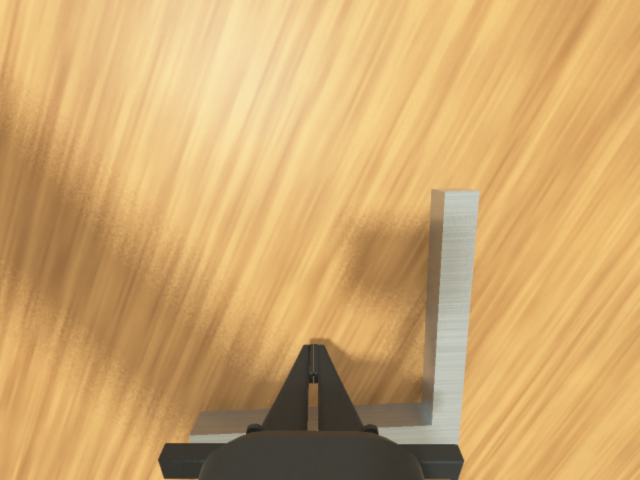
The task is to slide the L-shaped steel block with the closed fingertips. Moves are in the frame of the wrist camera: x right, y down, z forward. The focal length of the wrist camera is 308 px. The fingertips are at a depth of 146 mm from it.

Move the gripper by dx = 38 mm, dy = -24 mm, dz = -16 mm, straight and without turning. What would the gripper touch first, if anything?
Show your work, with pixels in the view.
Path of the gripper's tip: [313, 348] to [401, 304]
Height above the table: 10 mm to 21 mm
Nothing is in the way.
Answer: Nothing

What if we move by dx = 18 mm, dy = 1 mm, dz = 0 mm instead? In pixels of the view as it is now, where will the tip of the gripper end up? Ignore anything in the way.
[351, 351]

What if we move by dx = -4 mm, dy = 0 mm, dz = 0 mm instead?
[305, 348]

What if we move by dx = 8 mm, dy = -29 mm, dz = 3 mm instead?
[330, 287]

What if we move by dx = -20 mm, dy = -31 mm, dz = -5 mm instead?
[270, 284]
